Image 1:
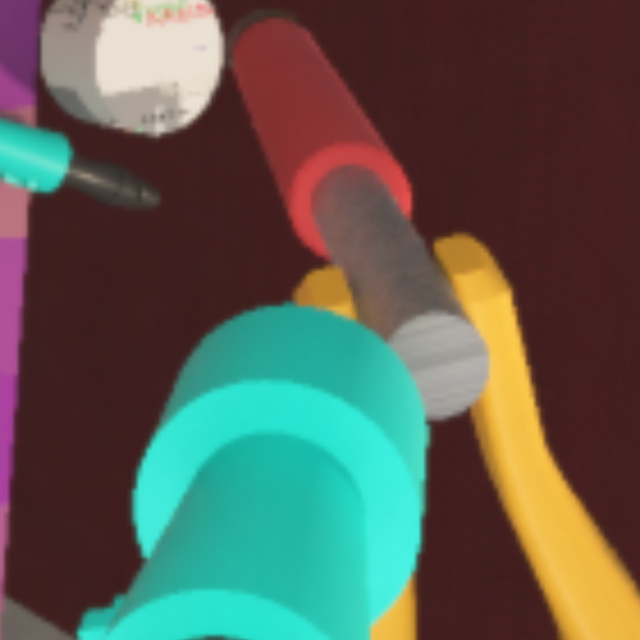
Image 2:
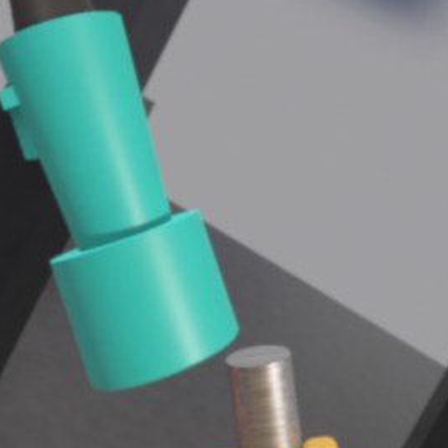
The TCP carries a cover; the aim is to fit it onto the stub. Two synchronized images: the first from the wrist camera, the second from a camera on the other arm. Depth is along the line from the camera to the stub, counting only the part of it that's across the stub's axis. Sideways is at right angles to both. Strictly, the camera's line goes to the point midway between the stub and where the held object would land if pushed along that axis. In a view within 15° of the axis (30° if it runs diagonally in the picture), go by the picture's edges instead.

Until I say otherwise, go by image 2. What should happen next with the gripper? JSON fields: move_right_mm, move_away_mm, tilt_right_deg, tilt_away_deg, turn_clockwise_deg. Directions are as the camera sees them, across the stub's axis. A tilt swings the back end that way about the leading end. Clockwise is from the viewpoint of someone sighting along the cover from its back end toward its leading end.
{"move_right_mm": 12.3, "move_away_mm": 0.5, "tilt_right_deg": 11, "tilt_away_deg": -2, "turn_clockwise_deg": 0}
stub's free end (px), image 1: (436, 365)
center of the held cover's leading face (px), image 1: (297, 426)
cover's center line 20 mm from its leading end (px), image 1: (271, 534)
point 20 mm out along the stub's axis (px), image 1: (485, 458)
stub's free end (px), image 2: (257, 355)
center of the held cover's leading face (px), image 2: (166, 355)
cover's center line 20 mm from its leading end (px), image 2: (119, 215)
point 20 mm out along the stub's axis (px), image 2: (239, 212)
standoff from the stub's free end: 2.1 mm
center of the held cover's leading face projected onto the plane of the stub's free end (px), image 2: (168, 371)
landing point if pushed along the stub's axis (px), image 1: (294, 417)
